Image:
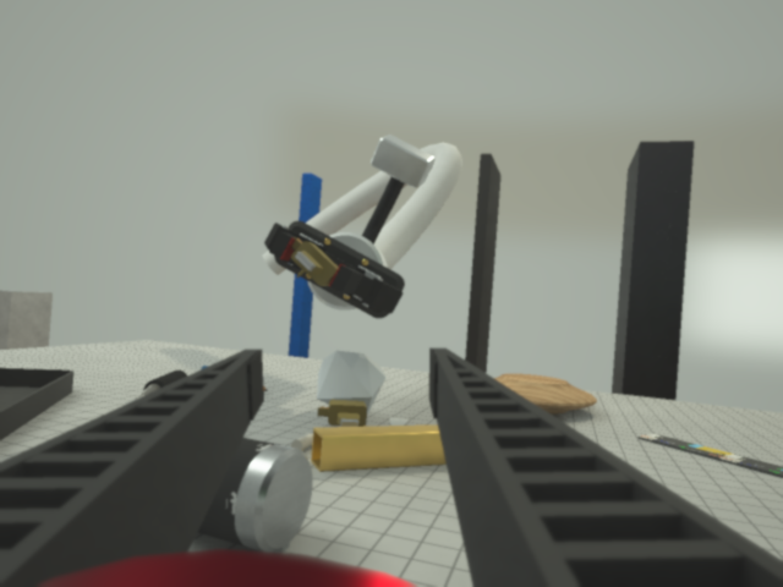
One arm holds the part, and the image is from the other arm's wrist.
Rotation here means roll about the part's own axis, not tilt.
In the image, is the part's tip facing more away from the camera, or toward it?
Toward
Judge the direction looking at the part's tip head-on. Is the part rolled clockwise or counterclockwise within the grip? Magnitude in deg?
Clockwise, 15 degrees
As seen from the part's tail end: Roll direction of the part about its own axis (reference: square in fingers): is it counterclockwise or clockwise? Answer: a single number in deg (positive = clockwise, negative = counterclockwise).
-15
